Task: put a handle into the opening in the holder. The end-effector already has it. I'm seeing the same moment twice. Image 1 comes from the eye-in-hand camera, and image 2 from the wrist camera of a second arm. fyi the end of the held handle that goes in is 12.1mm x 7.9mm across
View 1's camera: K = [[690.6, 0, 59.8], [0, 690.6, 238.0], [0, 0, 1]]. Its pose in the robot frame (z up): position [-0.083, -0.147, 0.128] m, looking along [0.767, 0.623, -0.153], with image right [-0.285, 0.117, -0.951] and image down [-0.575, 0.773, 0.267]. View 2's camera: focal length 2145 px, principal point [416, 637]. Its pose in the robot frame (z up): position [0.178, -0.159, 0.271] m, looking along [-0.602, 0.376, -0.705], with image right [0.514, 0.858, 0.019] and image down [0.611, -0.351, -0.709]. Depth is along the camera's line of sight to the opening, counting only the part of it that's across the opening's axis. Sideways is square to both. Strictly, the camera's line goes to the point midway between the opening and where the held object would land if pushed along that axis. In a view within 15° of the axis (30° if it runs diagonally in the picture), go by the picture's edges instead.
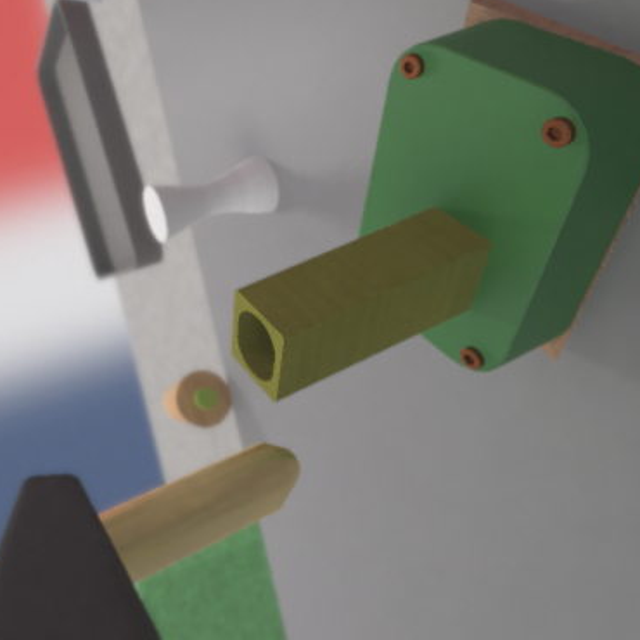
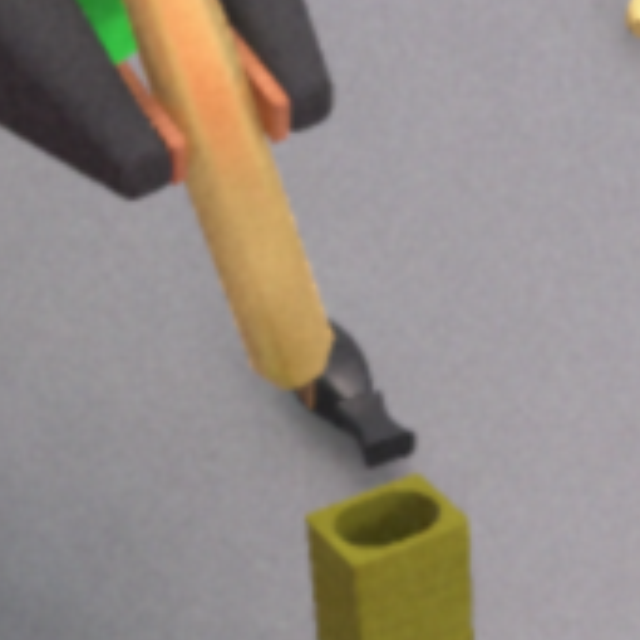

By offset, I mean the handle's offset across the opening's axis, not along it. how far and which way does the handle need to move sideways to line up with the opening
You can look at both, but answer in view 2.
10.2 mm right
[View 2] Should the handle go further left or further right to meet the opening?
right
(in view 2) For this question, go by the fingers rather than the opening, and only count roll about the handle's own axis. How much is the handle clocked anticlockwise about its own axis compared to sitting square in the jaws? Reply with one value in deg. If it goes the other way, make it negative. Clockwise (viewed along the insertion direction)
0
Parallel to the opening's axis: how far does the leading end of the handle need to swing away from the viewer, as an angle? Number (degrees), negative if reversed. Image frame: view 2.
-1
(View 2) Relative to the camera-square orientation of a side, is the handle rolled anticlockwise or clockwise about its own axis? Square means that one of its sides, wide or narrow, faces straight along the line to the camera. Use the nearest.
Anticlockwise
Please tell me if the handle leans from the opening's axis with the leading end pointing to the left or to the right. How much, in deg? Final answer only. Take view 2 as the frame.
12° right
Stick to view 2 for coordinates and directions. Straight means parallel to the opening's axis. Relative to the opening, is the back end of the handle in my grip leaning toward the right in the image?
No
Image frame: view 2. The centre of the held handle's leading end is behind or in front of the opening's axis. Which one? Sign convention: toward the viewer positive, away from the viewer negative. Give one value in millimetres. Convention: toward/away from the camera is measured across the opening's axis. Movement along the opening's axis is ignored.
-20.3
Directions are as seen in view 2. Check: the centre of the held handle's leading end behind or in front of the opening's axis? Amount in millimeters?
20.3 mm behind
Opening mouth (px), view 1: [255, 346]
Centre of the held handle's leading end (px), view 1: [286, 467]
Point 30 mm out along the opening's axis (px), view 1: [109, 411]
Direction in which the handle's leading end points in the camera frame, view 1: [0.88, -0.22, 0.42]
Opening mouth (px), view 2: [387, 518]
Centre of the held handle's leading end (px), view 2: [300, 375]
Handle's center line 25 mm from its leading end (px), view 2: [246, 219]
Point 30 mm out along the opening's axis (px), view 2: [374, 322]
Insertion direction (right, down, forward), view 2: [0.05, 0.78, 0.62]
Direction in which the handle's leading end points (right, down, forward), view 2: [0.25, 0.73, 0.63]
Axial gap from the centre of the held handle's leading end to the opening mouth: 10.7 mm
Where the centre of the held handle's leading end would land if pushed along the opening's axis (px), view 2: [306, 440]
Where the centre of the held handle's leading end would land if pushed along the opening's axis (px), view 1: [342, 439]
